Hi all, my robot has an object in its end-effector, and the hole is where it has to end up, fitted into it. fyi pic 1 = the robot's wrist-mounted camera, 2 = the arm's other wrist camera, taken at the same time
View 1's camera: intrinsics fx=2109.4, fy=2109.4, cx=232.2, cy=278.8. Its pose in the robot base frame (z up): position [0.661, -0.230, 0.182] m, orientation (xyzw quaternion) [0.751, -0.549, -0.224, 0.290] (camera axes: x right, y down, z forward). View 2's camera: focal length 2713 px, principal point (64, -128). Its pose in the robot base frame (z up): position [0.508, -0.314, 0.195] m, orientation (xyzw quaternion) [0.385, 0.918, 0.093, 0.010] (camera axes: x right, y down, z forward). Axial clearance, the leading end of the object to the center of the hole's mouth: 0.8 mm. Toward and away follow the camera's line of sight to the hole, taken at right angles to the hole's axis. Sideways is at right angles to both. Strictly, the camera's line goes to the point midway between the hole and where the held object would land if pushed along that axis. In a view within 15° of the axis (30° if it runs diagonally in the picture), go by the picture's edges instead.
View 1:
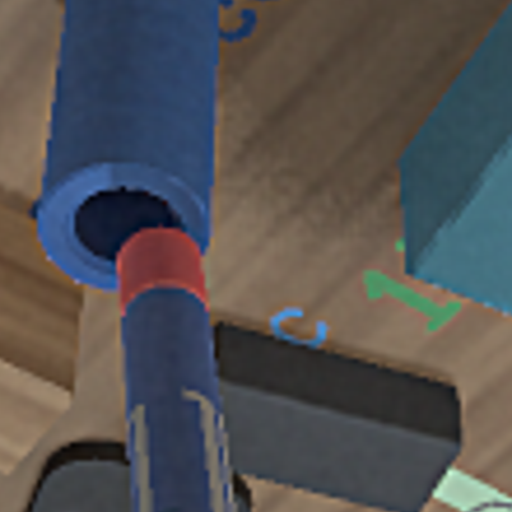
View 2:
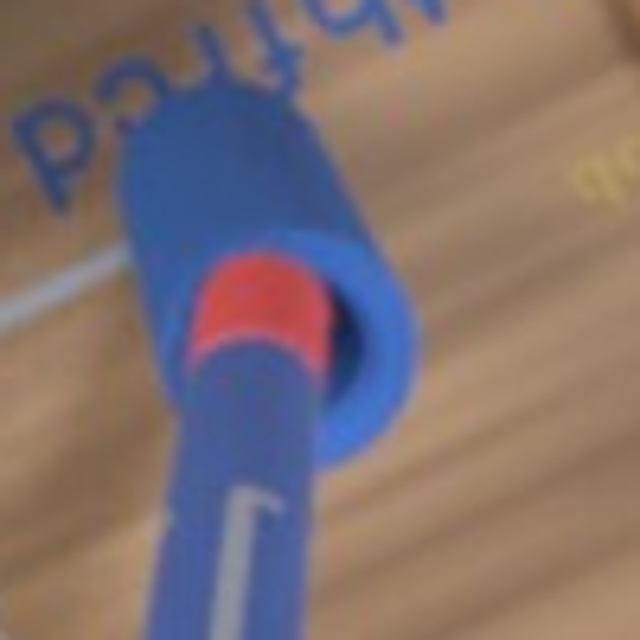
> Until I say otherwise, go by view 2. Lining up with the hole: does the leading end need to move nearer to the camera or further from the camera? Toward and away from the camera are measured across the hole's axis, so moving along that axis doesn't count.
Further
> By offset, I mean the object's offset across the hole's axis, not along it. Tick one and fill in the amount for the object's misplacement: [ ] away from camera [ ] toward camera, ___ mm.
Toward camera, 4.0 mm
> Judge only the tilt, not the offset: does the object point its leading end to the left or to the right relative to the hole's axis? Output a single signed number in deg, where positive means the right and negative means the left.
12.6
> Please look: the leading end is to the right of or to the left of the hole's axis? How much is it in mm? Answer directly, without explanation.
Left, 0.3 mm
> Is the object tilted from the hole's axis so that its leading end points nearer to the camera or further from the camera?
Nearer
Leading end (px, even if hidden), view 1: (159, 258)
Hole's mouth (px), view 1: (123, 232)
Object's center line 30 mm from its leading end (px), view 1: (177, 447)
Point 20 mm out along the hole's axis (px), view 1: (110, 388)
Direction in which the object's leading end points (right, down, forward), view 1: [-0.08, -0.51, 0.85]
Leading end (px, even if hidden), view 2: (264, 304)
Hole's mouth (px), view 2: (290, 356)
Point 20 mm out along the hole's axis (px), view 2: (340, 487)
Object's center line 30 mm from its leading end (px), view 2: (230, 578)
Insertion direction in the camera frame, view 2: [-0.05, -0.18, 0.98]
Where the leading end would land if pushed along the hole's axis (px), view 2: (263, 300)
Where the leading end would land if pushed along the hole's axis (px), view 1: (159, 252)
